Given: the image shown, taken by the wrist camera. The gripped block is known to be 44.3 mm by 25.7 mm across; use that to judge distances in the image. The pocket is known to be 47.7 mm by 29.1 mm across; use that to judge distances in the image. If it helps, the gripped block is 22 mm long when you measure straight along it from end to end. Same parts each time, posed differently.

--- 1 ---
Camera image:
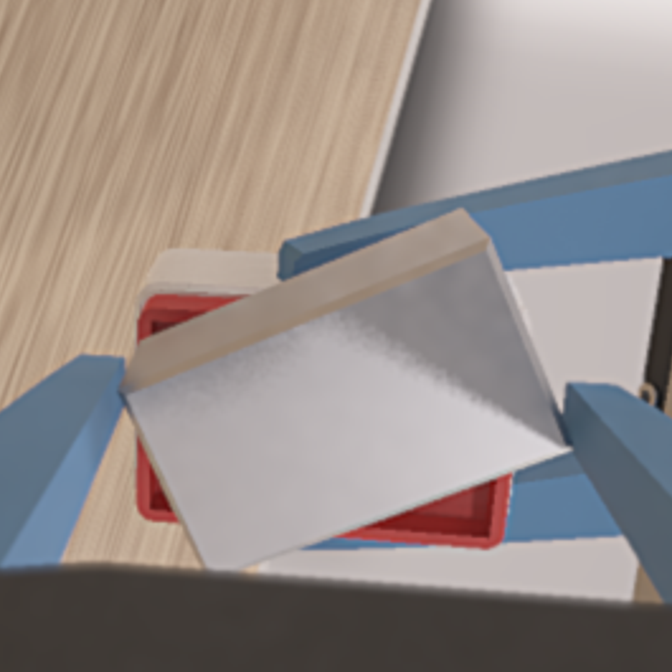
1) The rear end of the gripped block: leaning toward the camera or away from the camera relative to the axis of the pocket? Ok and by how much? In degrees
6° toward
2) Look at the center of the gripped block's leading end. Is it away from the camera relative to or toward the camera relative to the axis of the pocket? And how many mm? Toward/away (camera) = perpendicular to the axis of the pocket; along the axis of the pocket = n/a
11 mm toward
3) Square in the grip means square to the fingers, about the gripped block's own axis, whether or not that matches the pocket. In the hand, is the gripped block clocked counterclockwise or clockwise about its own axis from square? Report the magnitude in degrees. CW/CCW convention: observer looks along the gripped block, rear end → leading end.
26° counterclockwise
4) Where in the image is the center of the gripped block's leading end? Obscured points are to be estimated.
(334, 363)
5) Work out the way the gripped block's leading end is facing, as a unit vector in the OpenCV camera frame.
[0.11, -0.22, 0.97]
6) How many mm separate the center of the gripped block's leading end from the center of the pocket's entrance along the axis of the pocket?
3 mm

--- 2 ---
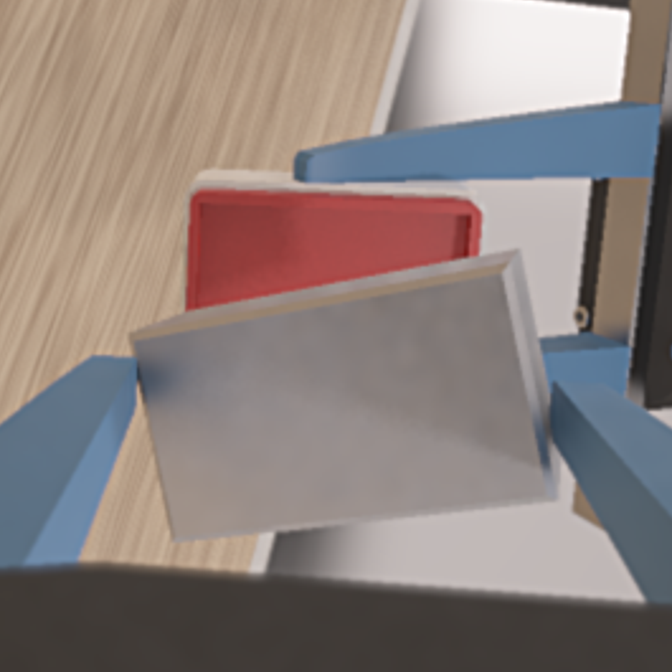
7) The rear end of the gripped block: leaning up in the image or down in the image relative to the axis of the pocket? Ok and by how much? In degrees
6° up
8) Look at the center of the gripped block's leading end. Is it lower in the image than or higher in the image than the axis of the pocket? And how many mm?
1 mm higher
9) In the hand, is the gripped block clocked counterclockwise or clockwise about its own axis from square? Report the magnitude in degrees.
15° counterclockwise
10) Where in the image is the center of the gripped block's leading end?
(364, 377)
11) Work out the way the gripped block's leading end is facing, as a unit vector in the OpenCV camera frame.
[0.35, -0.10, 0.93]
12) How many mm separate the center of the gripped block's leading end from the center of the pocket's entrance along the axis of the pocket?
Can't tell exactly when looking along the axis: about 43 to 64 mm. A look from the side would help.

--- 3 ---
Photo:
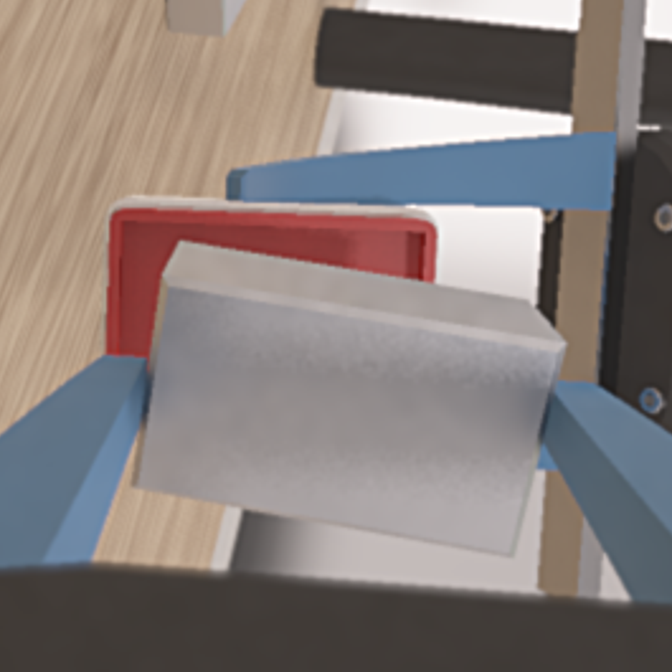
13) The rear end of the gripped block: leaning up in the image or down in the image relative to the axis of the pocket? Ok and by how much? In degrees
7° down
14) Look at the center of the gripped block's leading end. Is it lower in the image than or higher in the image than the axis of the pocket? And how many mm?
2 mm lower
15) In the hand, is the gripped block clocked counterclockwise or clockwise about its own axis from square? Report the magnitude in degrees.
7° clockwise
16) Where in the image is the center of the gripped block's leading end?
(333, 363)
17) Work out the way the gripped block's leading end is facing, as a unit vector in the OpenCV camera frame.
[0.11, -0.22, 0.97]
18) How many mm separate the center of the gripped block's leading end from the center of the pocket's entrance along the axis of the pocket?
Can't tell exactly when looking along the axis: about 19 to 38 mm. A look from the side would help.

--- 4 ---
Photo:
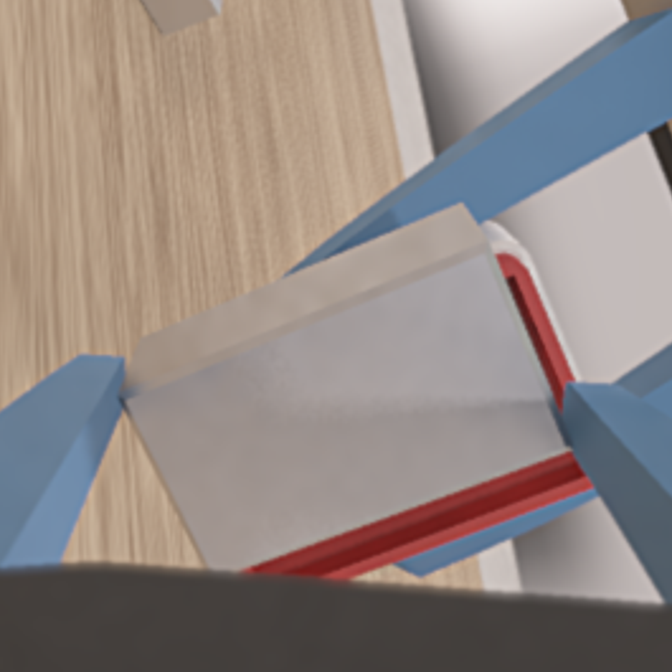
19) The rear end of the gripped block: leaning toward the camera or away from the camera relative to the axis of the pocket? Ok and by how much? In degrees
3° away
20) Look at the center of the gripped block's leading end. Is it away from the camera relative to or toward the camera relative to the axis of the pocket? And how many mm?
13 mm toward
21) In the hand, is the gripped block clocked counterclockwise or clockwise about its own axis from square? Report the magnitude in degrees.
27° counterclockwise
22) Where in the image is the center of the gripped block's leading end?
(335, 357)
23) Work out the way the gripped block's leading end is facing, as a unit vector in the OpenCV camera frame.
[0.12, -0.27, 0.96]
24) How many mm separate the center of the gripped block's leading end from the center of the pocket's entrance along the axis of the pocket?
1 mm

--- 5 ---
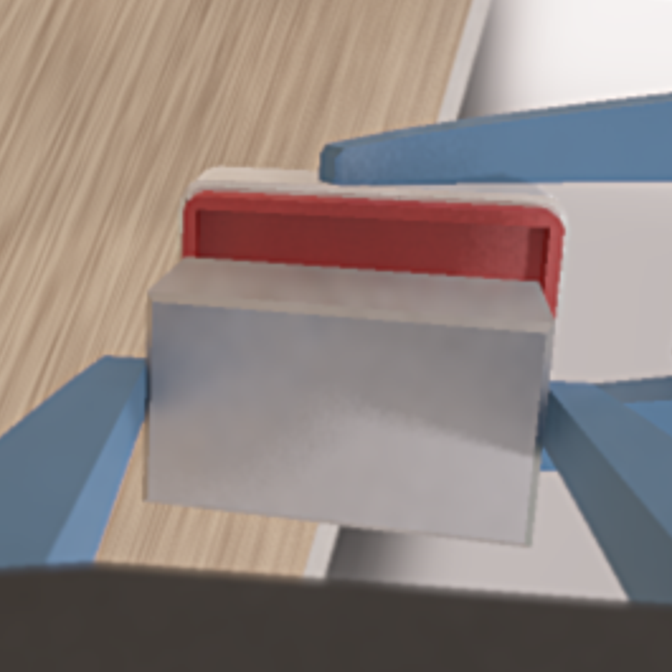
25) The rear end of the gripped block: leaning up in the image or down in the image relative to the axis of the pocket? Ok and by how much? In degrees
0°
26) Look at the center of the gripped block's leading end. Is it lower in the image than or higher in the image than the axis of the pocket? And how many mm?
3 mm lower
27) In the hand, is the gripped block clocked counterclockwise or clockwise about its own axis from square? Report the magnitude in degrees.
0°
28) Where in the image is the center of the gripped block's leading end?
(349, 364)
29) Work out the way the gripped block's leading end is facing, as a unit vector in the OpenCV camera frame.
[0.22, -0.22, 0.95]
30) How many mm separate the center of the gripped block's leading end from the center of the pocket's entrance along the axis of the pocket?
Can't tell exactly when looking along the axis: about 1 to 18 mm. A look from the side would help.
